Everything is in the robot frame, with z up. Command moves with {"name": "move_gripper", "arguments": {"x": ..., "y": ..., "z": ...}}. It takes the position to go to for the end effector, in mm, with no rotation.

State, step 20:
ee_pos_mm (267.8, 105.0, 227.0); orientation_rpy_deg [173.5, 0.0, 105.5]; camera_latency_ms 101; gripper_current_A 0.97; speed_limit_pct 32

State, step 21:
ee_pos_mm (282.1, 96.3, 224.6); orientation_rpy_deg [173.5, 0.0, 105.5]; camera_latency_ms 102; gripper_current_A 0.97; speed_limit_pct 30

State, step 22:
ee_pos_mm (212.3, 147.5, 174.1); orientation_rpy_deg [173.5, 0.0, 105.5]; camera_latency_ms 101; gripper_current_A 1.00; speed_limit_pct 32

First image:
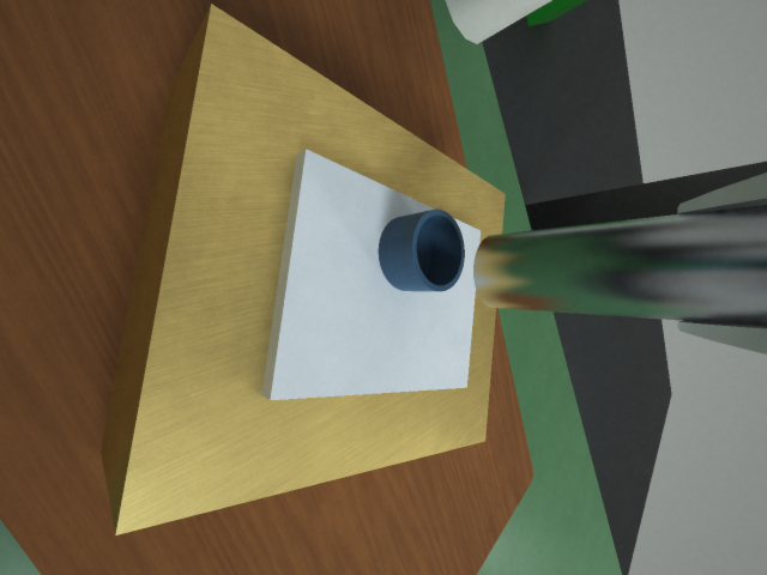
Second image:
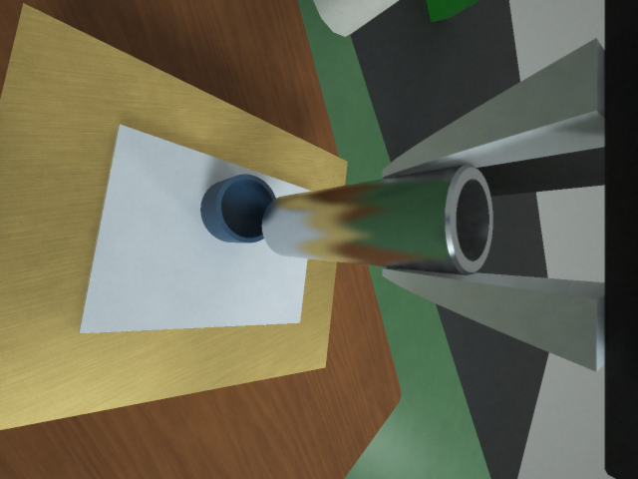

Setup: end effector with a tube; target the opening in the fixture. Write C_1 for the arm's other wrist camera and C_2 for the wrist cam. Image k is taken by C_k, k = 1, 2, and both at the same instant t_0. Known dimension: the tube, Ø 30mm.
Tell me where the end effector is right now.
(212.3, 147.5, 174.1)
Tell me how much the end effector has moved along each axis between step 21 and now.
(-69.8, 51.2, -50.5)
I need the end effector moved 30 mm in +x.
{"name": "move_gripper", "arguments": {"x": 242.3, "y": 147.5, "z": 174.1}}
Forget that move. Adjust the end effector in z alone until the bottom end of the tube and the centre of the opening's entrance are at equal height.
{"name": "move_gripper", "arguments": {"x": 212.3, "y": 147.5, "z": 154.7}}
